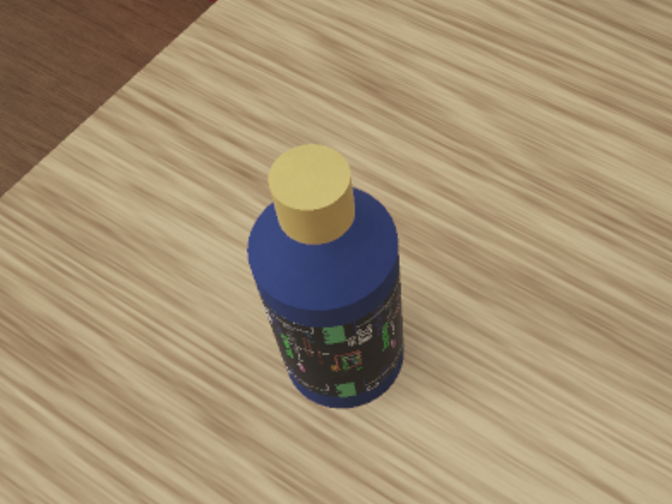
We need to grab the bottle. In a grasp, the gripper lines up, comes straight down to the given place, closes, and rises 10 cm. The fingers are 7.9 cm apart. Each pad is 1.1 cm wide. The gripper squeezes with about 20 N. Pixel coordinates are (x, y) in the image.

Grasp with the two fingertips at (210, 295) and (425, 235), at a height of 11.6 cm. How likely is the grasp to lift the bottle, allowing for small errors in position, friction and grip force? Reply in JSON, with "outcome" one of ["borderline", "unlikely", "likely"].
{"outcome": "unlikely"}
